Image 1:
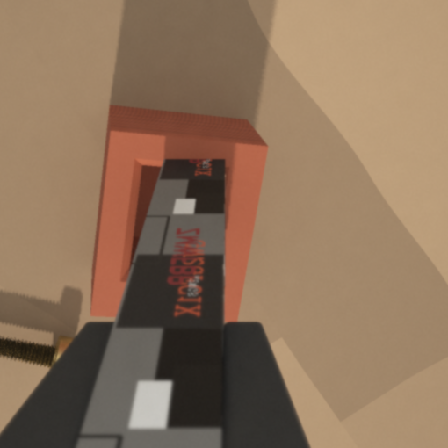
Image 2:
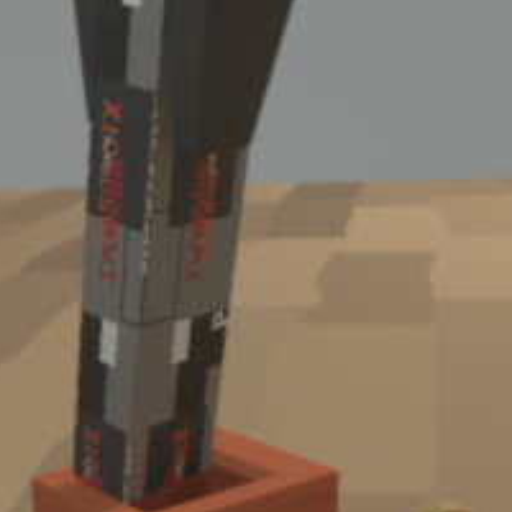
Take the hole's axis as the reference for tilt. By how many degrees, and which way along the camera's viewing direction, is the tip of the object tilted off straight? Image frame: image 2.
8° away from the camera

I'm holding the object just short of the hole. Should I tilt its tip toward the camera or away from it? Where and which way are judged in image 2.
Toward the camera.

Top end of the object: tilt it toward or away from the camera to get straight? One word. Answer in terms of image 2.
away

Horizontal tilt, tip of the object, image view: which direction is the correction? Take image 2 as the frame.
Right

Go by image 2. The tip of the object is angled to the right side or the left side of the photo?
It is angled to the left side.

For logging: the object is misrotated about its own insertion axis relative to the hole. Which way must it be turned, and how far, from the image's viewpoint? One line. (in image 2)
clockwise 9 degrees

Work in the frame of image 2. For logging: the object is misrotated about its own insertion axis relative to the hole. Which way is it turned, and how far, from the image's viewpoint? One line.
counterclockwise 9 degrees

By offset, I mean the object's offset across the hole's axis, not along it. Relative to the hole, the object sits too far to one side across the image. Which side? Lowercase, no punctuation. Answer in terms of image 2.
left

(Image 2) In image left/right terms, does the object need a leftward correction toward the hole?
No

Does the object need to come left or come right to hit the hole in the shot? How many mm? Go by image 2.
Right, 6.7 mm
